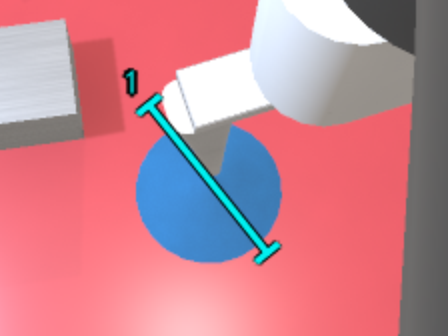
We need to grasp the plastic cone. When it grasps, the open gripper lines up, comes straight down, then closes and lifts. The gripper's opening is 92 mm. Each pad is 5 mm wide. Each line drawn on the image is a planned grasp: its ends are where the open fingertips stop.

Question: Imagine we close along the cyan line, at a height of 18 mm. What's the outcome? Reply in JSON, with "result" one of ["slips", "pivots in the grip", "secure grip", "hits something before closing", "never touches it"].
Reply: {"result": "slips"}
